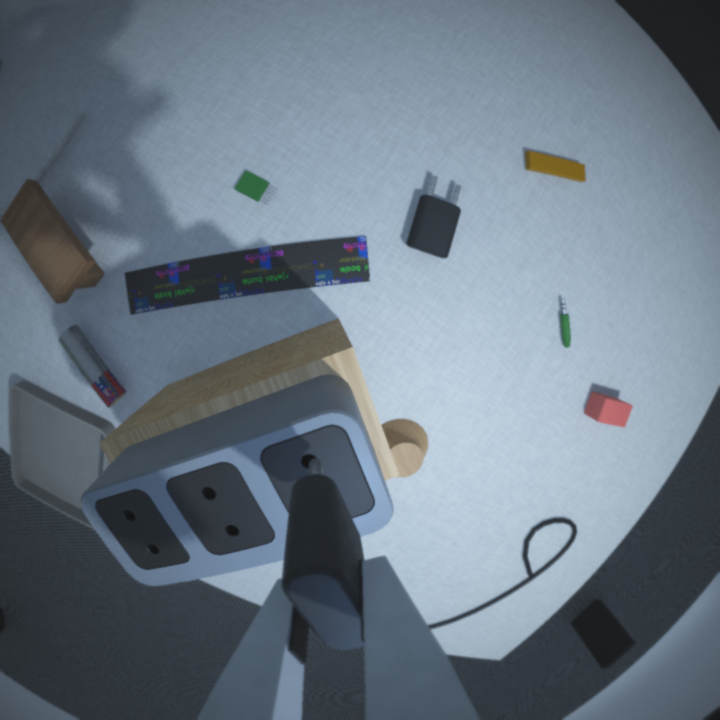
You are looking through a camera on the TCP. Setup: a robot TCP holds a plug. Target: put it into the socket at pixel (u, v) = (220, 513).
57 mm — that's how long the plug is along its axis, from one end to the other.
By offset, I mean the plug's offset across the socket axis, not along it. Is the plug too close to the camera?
Yes.

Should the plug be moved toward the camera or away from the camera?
away from the camera

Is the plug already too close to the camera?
Yes

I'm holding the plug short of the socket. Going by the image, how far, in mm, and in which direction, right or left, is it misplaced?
36 mm, right

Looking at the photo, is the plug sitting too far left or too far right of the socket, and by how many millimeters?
Too far right, 36 mm

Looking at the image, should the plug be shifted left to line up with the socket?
Yes
